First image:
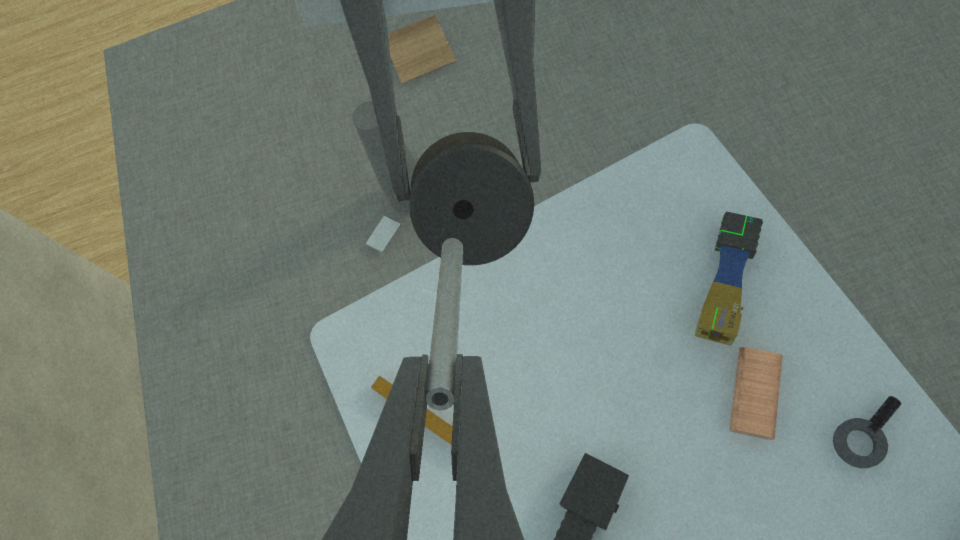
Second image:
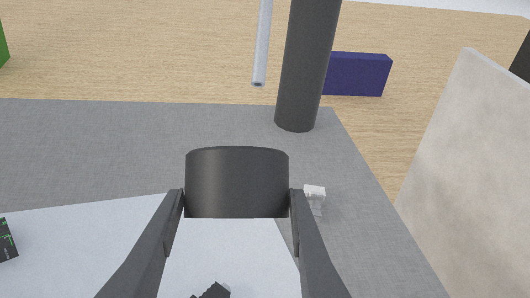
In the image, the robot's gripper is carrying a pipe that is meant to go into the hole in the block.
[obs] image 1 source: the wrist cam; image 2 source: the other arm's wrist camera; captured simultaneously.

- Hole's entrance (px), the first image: (463, 209)
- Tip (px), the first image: (452, 247)
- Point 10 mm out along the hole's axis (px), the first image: (464, 218)
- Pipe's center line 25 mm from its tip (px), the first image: (449, 290)
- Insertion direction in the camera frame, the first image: [-0.07, -0.35, 0.93]
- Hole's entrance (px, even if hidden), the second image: (245, 153)
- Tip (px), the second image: (257, 84)
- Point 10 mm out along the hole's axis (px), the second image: (245, 129)
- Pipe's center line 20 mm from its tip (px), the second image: (262, 42)
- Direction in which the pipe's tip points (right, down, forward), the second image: [-0.09, 0.96, -0.27]
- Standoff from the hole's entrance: 29.9 mm
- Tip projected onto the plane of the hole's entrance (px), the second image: (257, 154)
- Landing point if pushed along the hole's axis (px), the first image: (448, 218)

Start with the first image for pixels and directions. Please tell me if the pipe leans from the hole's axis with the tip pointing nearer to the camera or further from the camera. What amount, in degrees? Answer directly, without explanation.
6° nearer

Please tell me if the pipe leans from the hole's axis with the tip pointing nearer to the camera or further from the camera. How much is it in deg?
6° nearer

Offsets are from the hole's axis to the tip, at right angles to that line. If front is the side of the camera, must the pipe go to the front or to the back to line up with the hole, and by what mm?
To the front, 2.2 mm.

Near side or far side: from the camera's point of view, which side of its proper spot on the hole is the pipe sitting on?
Far side

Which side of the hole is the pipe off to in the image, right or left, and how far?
Left, 5.1 mm
